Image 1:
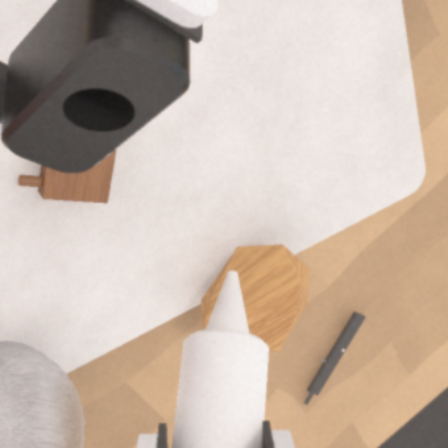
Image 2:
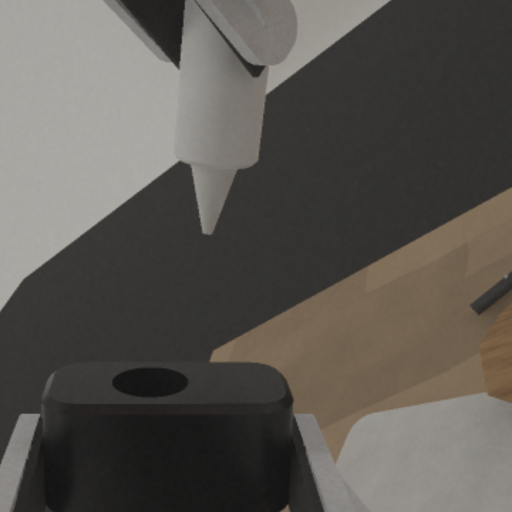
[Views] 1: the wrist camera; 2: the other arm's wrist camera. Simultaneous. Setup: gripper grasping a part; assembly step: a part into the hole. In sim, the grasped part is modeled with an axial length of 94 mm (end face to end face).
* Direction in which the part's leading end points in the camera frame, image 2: [-0.08, 0.94, 0.33]
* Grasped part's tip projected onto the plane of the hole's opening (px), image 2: (206, 306)
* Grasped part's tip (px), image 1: (232, 272)
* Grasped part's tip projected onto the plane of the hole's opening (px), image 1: (229, 205)
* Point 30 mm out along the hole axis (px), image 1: (93, 258)
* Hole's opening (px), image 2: (150, 381)
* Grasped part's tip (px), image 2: (207, 232)
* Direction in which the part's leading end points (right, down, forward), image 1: [0.08, -0.92, 0.39]
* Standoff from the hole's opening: 0.017 m
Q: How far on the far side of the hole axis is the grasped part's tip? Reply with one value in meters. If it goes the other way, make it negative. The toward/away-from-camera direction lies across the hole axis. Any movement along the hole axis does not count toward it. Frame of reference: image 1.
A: 0.035
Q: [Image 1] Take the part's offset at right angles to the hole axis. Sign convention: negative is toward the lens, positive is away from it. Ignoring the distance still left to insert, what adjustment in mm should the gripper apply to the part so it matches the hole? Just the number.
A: -35
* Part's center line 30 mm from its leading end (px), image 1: (220, 406)
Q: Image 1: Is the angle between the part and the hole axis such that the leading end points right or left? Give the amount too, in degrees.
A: Right, 7°
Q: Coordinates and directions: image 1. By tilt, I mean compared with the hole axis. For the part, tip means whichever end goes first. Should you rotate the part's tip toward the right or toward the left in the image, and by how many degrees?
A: Toward the left, 7°
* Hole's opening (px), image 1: (99, 110)
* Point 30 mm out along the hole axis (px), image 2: (150, 210)
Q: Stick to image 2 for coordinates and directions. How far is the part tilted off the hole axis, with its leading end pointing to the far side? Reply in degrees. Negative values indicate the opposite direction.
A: 5
